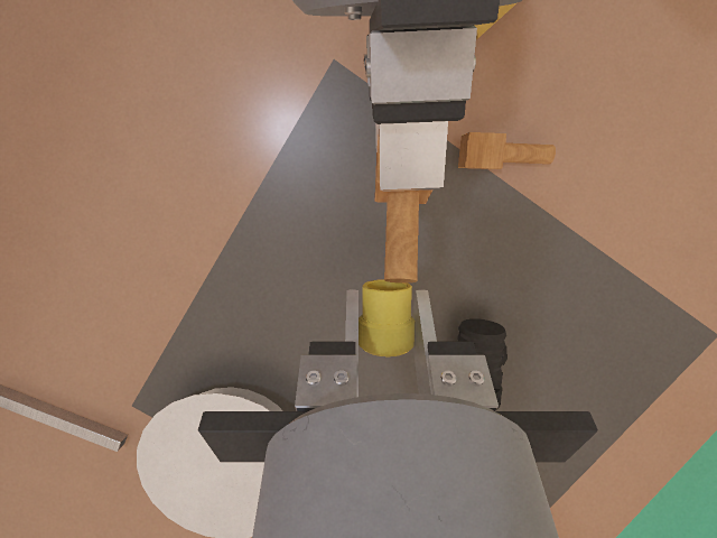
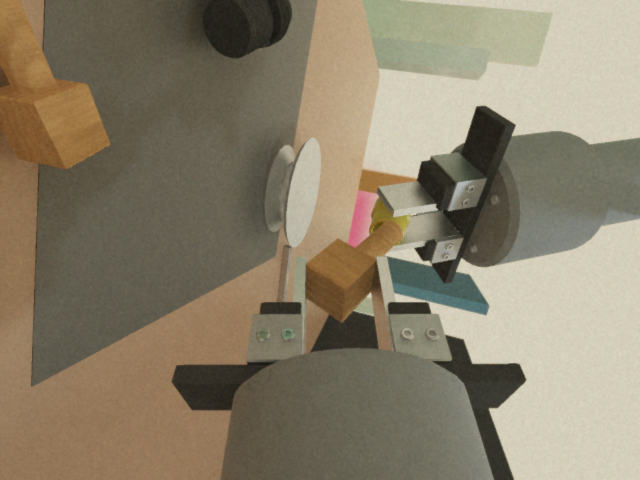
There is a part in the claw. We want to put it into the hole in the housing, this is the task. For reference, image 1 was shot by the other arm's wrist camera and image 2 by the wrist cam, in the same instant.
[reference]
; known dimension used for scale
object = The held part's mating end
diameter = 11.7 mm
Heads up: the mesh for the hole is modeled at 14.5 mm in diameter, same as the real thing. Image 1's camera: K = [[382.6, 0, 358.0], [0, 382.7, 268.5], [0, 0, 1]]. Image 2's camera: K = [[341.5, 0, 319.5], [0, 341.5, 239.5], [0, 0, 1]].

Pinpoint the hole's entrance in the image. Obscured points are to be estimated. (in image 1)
[387, 285]

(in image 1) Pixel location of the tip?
[400, 280]

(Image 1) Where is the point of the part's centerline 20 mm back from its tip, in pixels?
[402, 226]

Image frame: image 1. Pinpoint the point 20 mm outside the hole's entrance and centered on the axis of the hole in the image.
[387, 230]

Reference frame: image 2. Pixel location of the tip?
[392, 231]

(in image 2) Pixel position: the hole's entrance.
[385, 233]

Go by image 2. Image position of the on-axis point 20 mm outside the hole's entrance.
[378, 260]

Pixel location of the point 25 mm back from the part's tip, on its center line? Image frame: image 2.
[364, 256]

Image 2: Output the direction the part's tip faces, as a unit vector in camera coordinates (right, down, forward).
[0.64, -0.48, 0.60]

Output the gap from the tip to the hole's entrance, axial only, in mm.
2.3

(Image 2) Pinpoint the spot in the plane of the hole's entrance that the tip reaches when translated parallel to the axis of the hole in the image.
[393, 228]

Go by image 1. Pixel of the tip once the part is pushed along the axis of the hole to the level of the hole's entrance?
[400, 287]

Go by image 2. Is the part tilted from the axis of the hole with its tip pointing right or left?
Right

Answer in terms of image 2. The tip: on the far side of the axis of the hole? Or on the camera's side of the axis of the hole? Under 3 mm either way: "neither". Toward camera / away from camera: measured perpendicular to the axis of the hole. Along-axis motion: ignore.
Camera's side

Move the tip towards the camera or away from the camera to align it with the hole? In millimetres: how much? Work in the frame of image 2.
4.8 mm away

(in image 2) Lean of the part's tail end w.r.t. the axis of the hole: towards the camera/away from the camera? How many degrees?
2° towards

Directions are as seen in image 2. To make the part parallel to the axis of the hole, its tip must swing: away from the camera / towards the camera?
Towards

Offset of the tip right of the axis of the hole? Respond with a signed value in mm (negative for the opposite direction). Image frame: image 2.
2.8

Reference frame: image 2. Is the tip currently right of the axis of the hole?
Yes

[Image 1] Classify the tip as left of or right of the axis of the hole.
Right

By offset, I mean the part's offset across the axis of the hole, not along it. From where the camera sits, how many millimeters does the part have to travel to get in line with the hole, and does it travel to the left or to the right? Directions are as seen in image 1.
4.9 mm, to the left
